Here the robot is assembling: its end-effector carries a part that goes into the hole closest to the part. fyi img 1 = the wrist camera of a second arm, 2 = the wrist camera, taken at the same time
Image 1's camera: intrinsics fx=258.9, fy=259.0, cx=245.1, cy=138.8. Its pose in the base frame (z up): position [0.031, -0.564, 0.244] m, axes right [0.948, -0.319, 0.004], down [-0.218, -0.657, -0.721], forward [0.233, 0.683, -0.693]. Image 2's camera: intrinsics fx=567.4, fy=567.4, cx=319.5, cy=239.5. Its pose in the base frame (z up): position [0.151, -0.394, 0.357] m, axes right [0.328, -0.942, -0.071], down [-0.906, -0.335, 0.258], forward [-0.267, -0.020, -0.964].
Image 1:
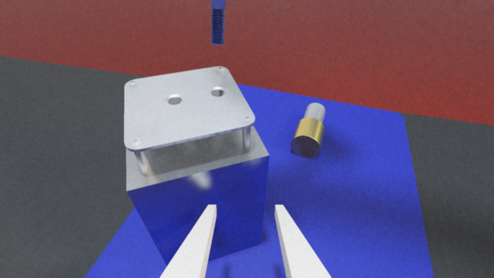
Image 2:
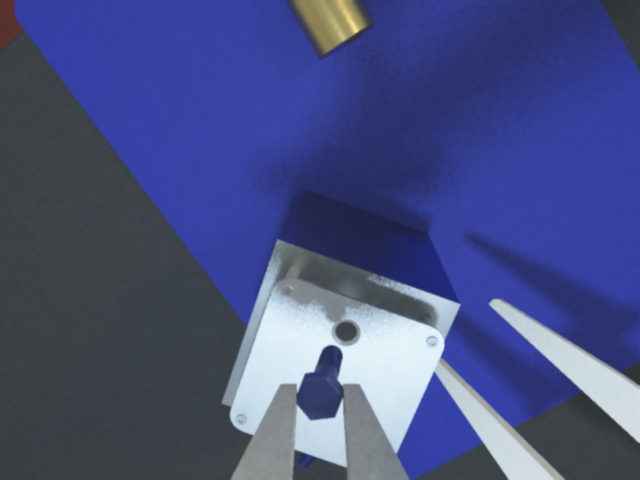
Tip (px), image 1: (217, 43)
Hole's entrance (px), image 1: (217, 91)
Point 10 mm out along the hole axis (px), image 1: (216, 78)
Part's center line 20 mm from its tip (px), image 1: (218, 6)
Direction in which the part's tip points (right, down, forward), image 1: [-0.08, 0.80, 0.60]
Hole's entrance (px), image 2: (345, 332)
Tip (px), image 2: (331, 355)
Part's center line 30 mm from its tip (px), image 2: (321, 388)
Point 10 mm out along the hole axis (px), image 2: (345, 343)
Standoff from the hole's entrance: 30.0 mm
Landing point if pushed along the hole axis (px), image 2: (335, 320)
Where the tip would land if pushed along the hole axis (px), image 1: (220, 86)
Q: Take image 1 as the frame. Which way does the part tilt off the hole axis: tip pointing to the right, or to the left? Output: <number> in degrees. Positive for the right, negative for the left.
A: -5
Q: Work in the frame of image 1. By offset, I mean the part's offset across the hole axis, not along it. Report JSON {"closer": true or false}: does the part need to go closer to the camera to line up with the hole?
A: {"closer": true}
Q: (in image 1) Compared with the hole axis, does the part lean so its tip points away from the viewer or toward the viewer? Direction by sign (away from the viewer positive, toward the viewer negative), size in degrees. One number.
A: -6
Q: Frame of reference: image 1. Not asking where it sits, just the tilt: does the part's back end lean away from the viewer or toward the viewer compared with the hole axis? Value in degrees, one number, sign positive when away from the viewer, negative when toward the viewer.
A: +6
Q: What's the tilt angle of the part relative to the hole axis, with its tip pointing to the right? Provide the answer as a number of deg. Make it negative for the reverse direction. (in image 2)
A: +3
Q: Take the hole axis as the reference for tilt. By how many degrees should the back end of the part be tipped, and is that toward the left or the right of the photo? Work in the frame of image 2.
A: 3°, toward the right.
